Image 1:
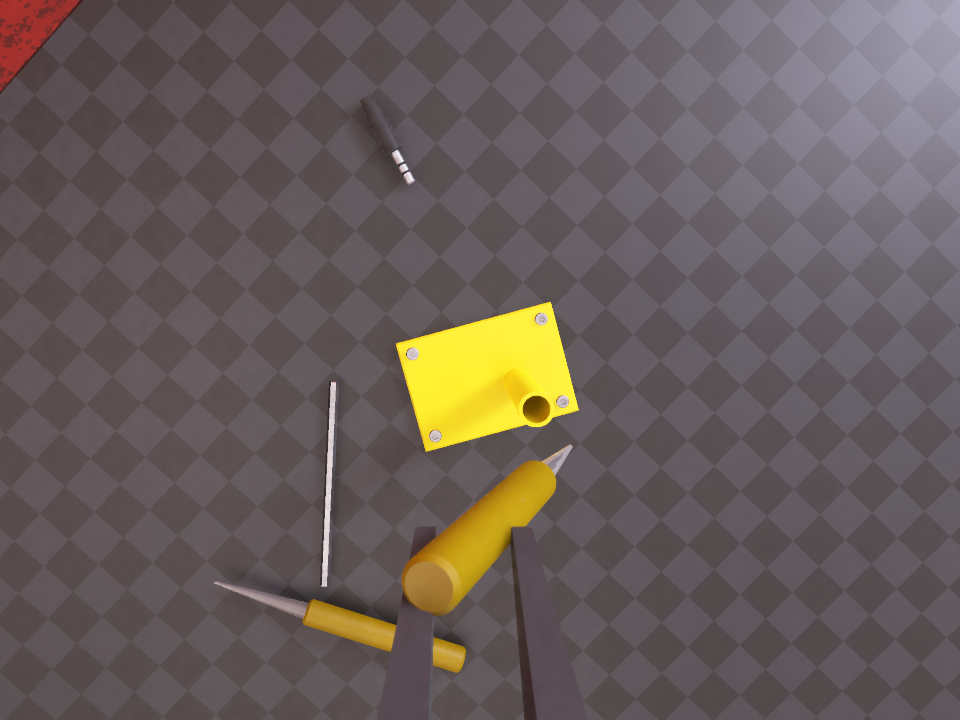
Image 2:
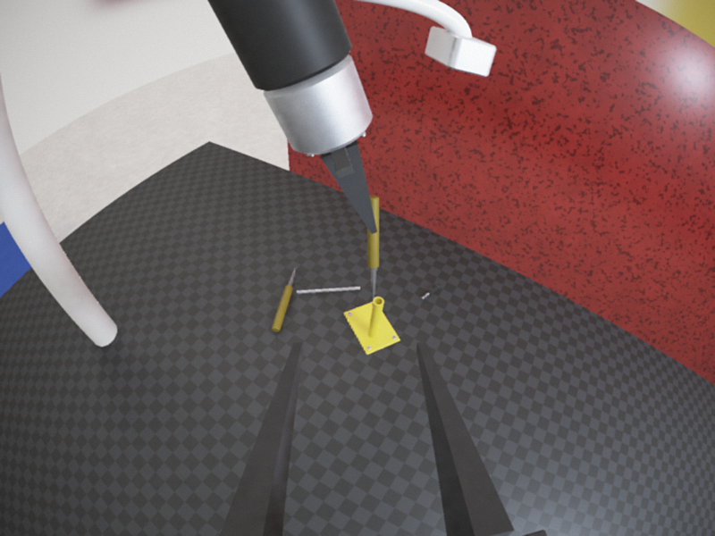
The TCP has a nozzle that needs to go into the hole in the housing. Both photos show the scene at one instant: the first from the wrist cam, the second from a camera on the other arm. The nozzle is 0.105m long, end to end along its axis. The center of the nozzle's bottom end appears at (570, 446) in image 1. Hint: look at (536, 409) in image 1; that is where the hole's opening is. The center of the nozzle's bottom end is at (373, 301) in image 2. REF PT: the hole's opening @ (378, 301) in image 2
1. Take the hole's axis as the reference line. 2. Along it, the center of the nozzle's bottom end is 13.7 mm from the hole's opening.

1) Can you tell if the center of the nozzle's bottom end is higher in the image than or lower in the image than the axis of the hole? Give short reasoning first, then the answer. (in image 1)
Tip at (570, 446), hole at (536, 409)
Gap along the axis ≈ 13.7 mm
Pushed straight in, it lands at (563, 437)
Its miss has a component of 28.1 px down in the image
Scale that way ≈ 3.21 px/mm
Offset = 28.1 / 3.21 = 8.8 mm
=> lower
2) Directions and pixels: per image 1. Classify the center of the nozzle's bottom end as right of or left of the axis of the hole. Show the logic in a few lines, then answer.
Tip at (570, 446), hole at (536, 409)
Gap along the axis ≈ 13.7 mm
Pushed straight in, it lands at (563, 437)
Its miss has a component of 27.0 px right
Scale that way ≈ 3.24 px/mm
Offset = 27.0 / 3.24 = 8.3 mm
=> right
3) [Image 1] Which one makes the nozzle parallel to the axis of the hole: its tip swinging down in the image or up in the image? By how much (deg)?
down, 1°
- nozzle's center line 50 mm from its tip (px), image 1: (523, 493)
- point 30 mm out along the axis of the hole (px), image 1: (549, 427)
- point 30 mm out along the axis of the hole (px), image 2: (381, 283)
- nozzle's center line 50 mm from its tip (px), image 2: (373, 255)
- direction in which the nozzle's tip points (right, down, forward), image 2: [0.03, 0.88, 0.47]
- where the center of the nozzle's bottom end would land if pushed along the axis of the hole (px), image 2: (372, 308)
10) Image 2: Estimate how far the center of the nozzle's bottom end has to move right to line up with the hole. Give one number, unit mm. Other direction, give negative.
5.1
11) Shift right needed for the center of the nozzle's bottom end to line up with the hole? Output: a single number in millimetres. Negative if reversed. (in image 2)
5.1
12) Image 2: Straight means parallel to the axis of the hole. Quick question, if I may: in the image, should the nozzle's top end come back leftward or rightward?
It should come back 8° rightward.
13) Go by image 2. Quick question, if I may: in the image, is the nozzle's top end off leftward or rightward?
It is off 8° leftward.
